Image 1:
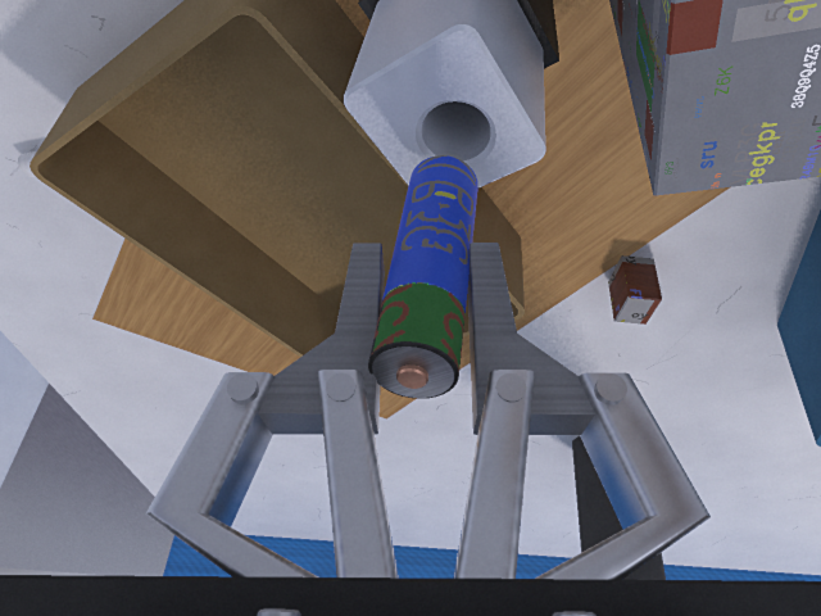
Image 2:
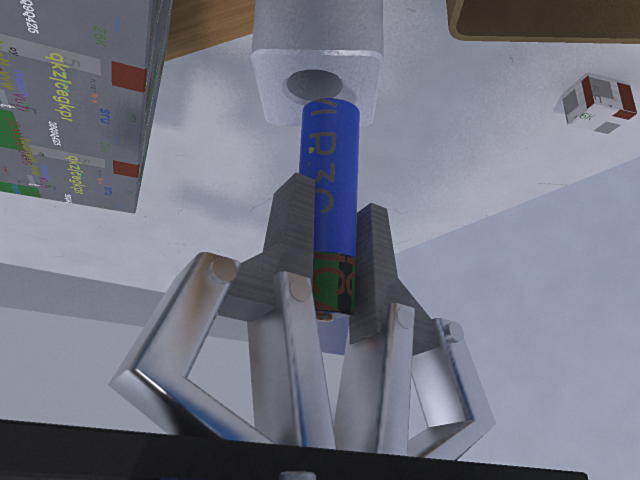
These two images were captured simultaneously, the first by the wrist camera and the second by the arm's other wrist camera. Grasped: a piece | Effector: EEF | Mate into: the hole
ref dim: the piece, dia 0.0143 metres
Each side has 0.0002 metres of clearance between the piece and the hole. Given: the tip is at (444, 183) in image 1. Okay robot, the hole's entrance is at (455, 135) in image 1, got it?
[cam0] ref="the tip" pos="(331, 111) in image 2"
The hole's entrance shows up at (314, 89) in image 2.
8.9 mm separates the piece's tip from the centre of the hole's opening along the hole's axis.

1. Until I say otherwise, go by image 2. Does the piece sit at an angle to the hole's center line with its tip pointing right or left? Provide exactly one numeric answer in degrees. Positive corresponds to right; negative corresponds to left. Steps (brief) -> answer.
Tip at (331, 111)
50 mm back along its center line: (321, 315)
If it were straight, that would be at (326, 314)
The difference has a component of 4.0 px left
At about 4.53 px/mm, that's 4.0 / 4.53 = 0.9 mm
Its back end leans asin(0.9 / 50) = 1° that way, so its tip points right
So: 1
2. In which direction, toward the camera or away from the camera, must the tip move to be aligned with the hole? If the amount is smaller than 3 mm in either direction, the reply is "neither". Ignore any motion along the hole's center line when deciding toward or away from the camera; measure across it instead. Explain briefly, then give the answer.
Image 2: tip at (331, 111), hole at (314, 89)
Image 1: tip at (444, 183), hole at (455, 135)
Let g be the gap along the axis, d the offset away from image 2's camera, and s the offset to the right in image 2
s ≈ 4.4 mm
In image 2 it looks 5.2 mm out along the axis: 0.84 g + 0.55 d - 0.01 s = 5.2
In image 1 it looks 9.9 mm out along the axis: 0.56 g - 0.66 d + 0.49 s = 9.9
Solving: g = 9.0 mm, d = -4.1 mm
So: Away
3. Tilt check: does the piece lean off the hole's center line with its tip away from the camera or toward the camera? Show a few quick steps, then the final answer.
Tip at (331, 111)
50 mm back along its center line: (321, 315)
If it were straight, that would be at (326, 314)
The difference has a component of 1.4 px away from the camera
At about 0.63 px/mm, that's 1.4 / 0.63 = 2.2 mm
Its back end leans asin(2.2 / 50) = 3° that way, so its tip points toward the camera
So: Toward
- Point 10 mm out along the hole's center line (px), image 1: (451, 164)
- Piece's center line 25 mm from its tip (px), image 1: (430, 264)
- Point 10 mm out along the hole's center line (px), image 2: (313, 123)
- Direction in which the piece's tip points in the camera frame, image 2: [0.05, -0.97, 0.25]
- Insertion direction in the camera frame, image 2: [0.03, -0.96, 0.29]
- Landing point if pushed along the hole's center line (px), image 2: (331, 80)
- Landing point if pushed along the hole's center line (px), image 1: (447, 158)
